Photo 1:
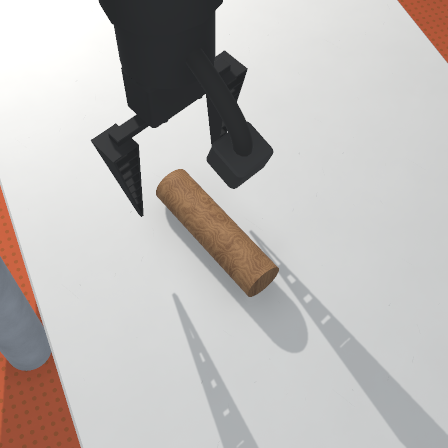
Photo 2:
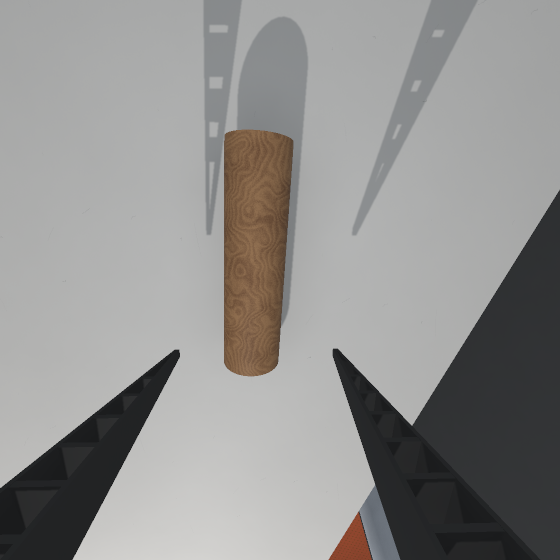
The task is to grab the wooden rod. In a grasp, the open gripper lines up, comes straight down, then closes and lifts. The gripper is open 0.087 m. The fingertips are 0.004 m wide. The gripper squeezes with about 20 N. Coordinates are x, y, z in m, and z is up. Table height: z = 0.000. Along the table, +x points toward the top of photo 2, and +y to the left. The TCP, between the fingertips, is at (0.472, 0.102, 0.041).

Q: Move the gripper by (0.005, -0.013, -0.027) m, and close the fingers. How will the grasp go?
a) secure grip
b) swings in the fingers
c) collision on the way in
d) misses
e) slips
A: a

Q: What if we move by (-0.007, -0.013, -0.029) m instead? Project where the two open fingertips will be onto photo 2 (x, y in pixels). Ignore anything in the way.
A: (215, 338) and (341, 337)

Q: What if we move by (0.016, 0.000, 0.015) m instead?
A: (165, 341) and (341, 340)
